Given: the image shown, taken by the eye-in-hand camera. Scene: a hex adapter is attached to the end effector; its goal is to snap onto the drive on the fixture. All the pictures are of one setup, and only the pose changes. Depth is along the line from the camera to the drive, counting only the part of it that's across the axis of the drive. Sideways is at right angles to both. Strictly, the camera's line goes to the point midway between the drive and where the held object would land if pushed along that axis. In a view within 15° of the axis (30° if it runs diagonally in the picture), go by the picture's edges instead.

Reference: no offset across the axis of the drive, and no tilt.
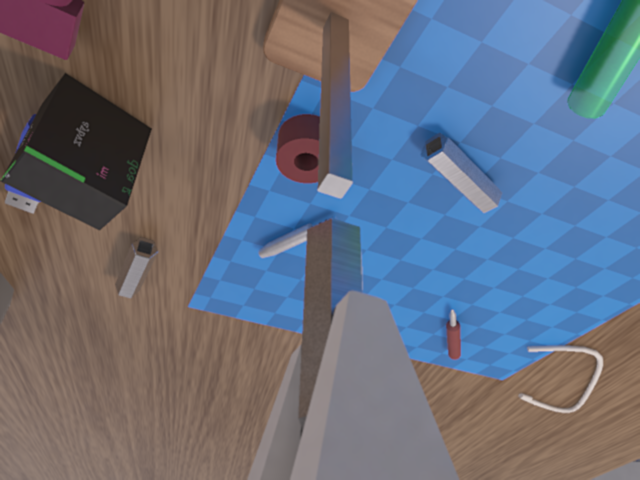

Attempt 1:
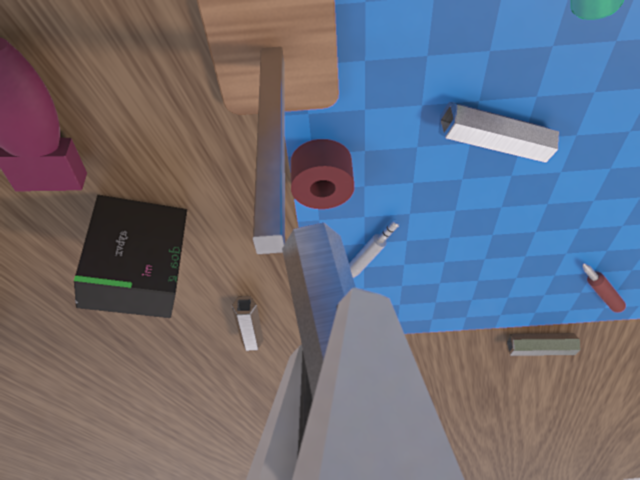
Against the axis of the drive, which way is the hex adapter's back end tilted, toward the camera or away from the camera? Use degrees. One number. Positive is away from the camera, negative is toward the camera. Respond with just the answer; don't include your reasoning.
-2.5
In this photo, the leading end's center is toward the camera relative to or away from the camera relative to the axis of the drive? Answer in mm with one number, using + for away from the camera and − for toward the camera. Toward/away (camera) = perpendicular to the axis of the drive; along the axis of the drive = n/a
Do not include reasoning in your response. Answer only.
-2.8
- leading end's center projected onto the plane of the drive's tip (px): (310, 236)
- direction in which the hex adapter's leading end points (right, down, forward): [-0.20, -0.76, 0.62]

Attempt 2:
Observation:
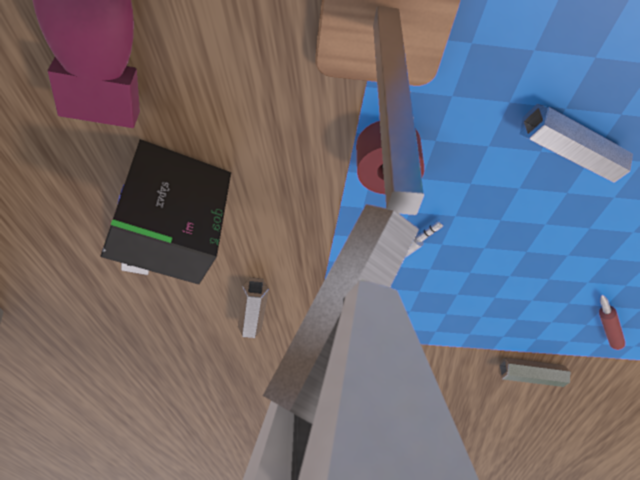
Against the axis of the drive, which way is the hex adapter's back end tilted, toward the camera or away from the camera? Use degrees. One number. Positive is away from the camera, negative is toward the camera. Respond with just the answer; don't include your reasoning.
14.8
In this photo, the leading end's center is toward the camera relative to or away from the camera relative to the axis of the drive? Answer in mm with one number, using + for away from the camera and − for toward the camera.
0.7
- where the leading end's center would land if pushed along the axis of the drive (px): (389, 207)
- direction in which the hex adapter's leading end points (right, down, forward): [0.47, -0.84, 0.28]

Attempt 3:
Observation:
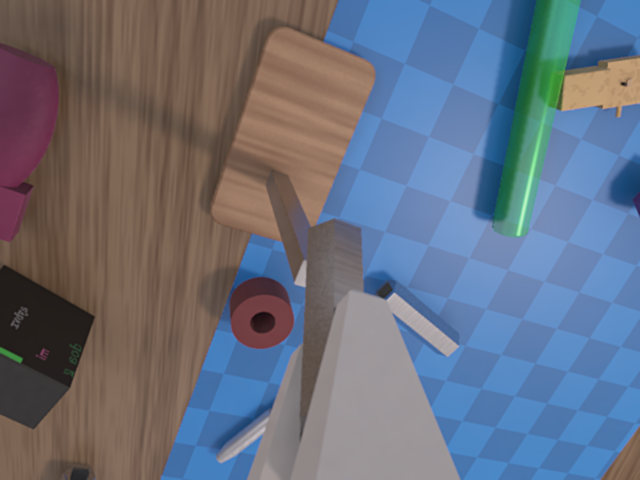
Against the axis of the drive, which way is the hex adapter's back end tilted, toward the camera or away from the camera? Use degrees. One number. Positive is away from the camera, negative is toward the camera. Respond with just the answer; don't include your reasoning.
22.6
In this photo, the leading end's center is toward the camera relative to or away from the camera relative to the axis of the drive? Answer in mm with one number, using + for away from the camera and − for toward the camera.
-8.2
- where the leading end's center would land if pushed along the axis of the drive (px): (331, 231)
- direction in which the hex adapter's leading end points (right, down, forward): [0.02, -0.79, 0.62]

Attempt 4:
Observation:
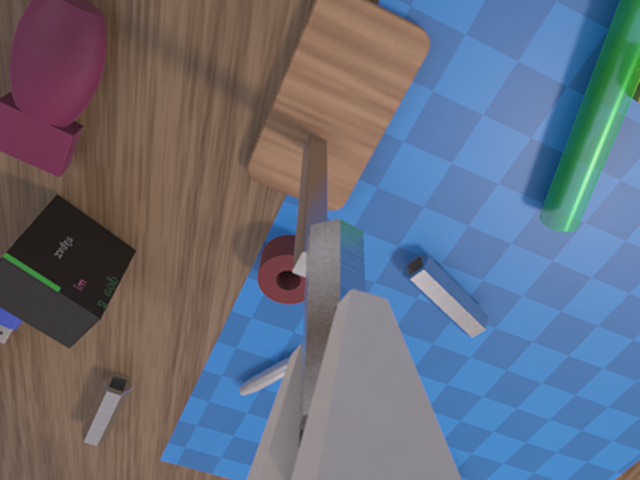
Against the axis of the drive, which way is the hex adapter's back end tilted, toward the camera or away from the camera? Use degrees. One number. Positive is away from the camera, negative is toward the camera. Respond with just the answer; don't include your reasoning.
18.8
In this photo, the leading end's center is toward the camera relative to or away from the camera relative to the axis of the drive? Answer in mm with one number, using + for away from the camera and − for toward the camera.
-9.6
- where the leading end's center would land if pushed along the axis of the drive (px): (334, 231)
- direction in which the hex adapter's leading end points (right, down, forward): [0.02, -0.79, 0.62]

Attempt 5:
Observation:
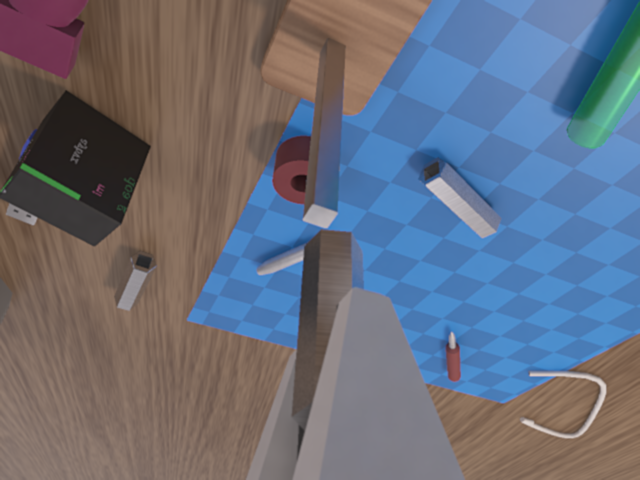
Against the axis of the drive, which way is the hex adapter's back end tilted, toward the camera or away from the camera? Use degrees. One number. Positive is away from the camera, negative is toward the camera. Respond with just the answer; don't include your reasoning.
-6.9
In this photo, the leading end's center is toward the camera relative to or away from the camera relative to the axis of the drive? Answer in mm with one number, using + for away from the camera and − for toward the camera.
0.1
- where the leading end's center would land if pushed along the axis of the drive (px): (335, 217)
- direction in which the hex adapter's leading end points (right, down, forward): [0.03, -0.70, 0.72]

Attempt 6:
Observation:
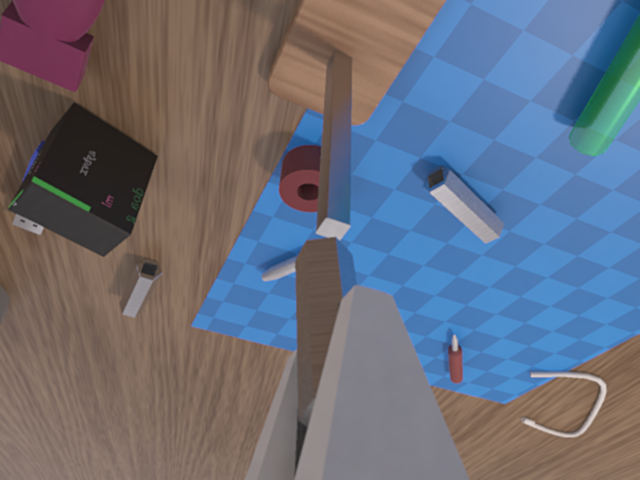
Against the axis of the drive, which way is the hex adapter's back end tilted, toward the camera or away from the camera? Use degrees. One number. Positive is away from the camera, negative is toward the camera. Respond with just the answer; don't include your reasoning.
-12.1
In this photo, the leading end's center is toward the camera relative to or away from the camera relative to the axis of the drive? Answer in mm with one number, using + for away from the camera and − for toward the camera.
-0.8
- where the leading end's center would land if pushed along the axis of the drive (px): (325, 227)
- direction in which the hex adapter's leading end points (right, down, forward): [-0.05, -0.63, 0.78]

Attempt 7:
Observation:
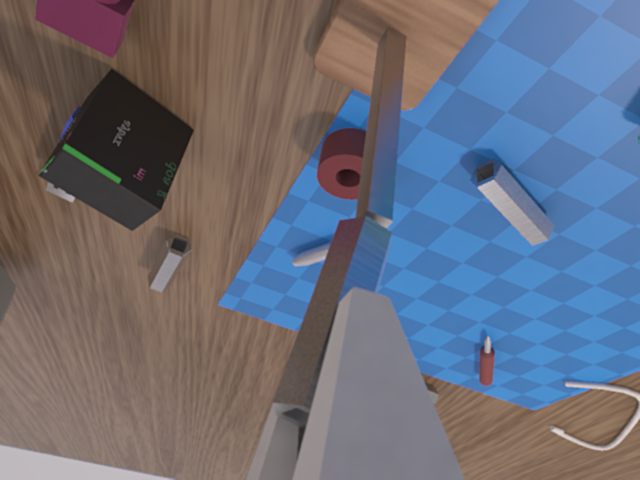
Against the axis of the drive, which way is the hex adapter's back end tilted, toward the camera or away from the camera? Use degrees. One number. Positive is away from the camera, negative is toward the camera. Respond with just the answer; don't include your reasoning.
1.4
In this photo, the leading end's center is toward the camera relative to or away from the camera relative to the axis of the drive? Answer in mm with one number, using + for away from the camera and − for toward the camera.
-0.6
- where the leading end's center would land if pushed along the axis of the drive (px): (366, 221)
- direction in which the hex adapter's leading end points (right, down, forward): [0.30, -0.78, 0.56]
